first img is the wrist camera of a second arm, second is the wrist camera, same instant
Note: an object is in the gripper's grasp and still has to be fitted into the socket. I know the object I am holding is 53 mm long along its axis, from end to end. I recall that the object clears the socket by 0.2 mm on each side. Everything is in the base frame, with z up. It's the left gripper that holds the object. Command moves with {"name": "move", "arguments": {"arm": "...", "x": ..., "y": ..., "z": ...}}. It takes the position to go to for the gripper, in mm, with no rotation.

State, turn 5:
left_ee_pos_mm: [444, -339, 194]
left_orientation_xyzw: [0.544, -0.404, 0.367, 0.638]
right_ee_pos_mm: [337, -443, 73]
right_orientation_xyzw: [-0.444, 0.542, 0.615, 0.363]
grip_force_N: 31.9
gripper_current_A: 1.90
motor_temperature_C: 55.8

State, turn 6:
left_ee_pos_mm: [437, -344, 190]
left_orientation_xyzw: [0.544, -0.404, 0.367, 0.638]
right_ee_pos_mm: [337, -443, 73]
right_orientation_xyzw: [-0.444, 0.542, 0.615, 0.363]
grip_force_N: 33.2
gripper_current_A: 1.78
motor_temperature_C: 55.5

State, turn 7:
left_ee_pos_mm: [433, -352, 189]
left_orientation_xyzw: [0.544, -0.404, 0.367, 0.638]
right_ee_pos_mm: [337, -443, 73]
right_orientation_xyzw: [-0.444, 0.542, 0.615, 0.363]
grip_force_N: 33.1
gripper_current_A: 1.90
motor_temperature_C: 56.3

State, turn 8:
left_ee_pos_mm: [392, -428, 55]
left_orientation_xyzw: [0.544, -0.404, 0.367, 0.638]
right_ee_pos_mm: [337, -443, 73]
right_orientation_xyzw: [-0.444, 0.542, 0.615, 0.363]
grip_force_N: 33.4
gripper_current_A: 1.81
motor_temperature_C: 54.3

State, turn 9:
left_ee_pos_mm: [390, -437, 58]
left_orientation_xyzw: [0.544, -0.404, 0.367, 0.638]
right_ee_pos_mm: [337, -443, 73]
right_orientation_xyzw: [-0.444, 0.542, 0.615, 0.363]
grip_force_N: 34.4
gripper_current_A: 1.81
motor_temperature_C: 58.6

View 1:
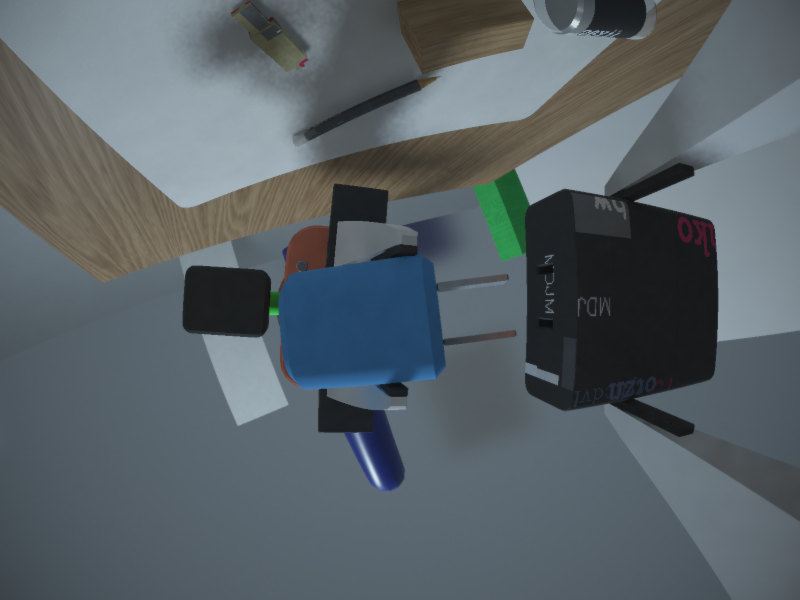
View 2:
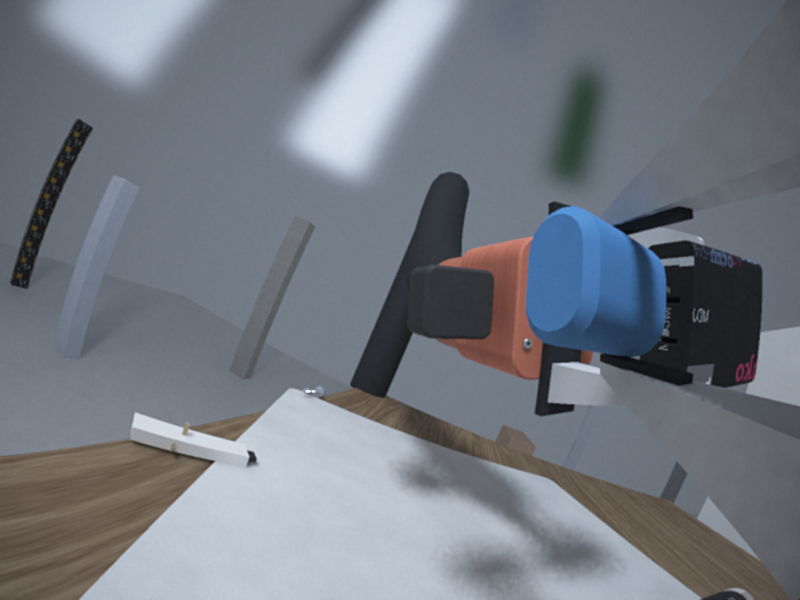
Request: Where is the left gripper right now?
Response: [390, -437, 58]
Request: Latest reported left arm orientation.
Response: [0.544, -0.404, 0.367, 0.638]
